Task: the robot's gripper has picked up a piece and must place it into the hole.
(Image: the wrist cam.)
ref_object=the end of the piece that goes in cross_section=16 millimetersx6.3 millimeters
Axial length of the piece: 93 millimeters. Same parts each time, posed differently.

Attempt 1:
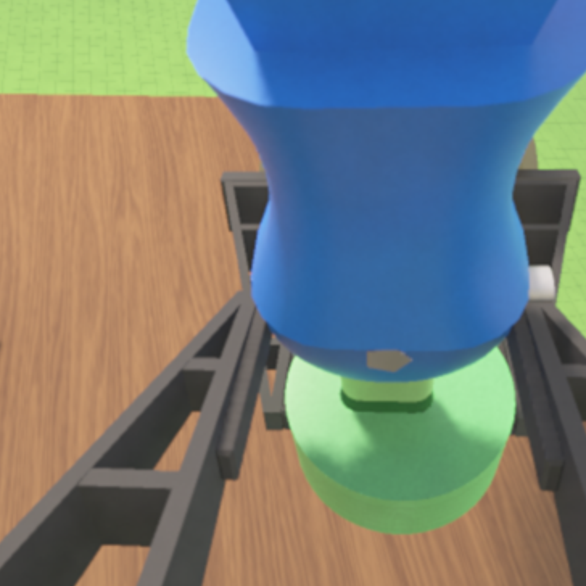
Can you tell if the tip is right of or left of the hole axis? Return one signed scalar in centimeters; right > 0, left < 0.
0.00

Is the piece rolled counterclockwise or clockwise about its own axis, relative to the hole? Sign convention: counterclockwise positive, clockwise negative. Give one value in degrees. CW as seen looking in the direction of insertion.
0

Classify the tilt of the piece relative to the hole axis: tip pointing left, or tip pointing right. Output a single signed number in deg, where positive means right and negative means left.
0

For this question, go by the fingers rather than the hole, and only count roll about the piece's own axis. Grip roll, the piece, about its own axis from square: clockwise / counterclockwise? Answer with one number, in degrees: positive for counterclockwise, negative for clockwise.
0

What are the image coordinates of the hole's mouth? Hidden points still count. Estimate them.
[386, 394]

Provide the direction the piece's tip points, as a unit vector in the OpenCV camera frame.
[0.06, 0.59, 0.80]

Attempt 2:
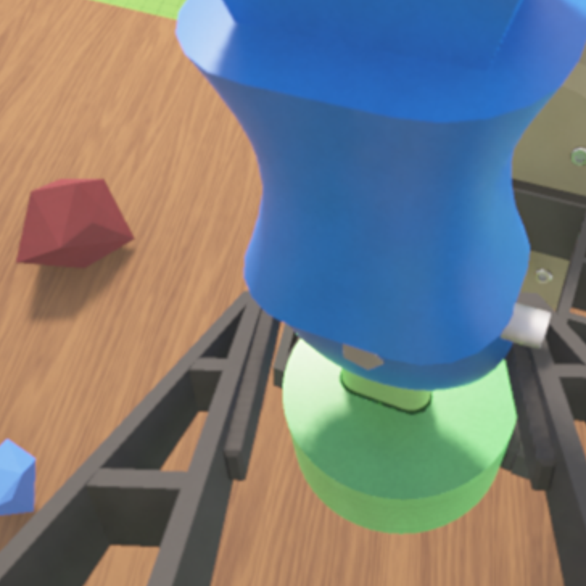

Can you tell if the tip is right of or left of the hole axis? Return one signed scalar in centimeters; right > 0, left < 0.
0.00

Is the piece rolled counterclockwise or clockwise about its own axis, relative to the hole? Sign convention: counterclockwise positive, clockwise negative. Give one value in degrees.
0

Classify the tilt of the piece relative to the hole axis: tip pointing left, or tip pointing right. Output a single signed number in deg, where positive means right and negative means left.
0

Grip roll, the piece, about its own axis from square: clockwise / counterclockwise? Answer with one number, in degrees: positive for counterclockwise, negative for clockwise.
-21

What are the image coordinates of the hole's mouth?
[385, 386]

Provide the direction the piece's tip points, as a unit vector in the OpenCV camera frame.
[0.07, 0.59, 0.80]

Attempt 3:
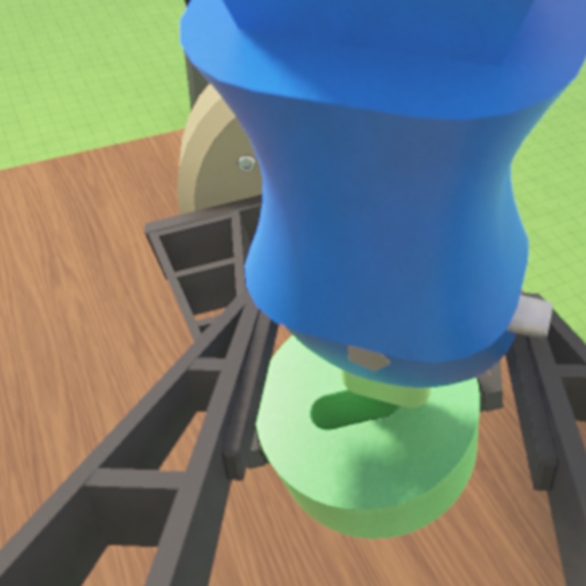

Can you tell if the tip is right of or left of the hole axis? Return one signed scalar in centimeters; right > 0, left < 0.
+0.61

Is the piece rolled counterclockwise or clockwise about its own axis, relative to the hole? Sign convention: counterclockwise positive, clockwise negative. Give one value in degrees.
-30

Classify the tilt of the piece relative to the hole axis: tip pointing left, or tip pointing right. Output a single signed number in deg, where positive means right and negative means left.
-6

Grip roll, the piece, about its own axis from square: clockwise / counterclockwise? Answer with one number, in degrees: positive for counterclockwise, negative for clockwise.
-16

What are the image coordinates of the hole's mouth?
[355, 405]

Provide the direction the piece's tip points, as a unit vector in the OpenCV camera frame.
[0.06, 0.59, 0.80]

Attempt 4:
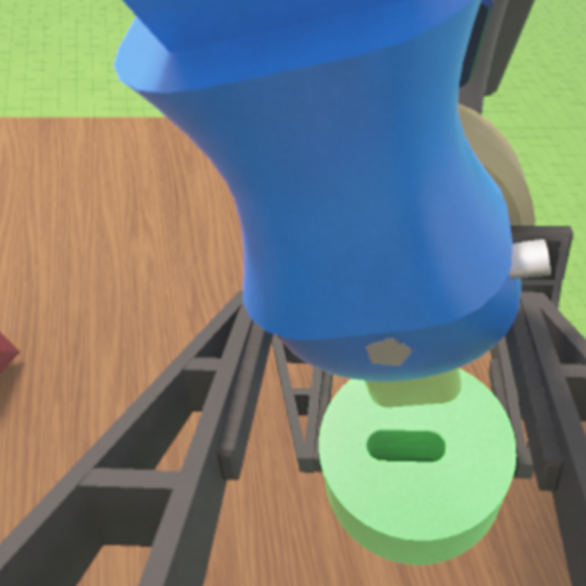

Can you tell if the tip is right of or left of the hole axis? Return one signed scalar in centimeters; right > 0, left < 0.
+0.10

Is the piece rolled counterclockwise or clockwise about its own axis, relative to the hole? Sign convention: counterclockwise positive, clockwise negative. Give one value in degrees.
0

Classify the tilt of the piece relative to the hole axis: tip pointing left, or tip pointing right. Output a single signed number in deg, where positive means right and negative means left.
+12

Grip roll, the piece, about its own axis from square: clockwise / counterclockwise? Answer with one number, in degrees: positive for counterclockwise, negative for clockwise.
0

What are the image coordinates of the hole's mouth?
[406, 445]

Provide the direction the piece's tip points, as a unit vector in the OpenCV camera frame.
[0.25, 0.64, 0.72]

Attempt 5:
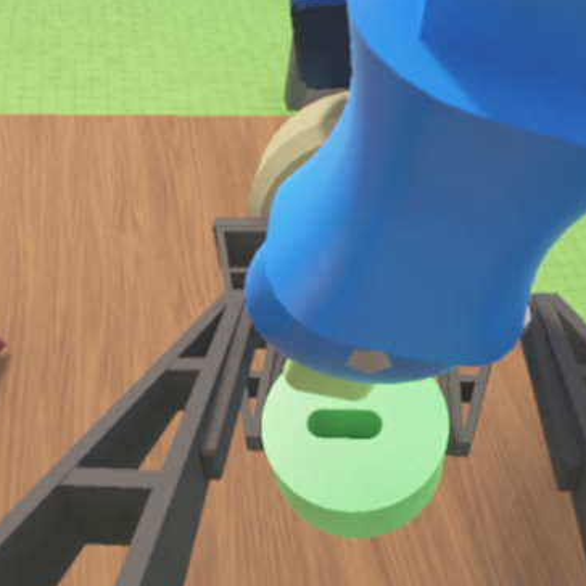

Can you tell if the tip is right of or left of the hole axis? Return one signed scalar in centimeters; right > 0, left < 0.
-0.25

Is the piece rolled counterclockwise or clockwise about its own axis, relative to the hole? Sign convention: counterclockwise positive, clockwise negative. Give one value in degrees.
0

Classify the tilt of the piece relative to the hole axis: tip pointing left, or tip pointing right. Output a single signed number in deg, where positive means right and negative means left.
-19

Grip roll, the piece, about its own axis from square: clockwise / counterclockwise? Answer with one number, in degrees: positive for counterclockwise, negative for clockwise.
0

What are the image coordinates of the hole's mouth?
[344, 423]

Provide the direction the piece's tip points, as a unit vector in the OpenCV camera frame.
[-0.28, 0.55, 0.79]

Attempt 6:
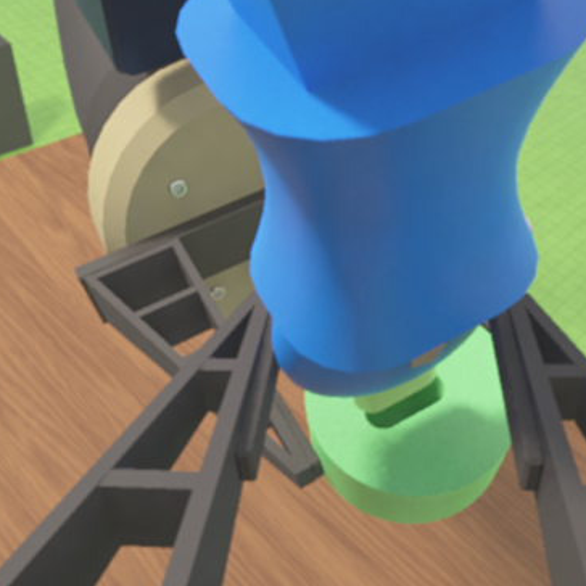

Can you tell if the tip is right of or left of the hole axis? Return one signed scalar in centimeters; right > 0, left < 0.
-0.22

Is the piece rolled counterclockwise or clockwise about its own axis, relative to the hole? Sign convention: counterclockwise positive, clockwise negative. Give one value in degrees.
0

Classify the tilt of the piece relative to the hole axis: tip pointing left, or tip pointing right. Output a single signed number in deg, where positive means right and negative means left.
+4

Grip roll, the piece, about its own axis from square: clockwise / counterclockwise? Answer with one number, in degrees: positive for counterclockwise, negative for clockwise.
+32

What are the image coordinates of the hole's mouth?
[405, 399]

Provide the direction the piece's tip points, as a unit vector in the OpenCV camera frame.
[0.09, 0.58, 0.81]
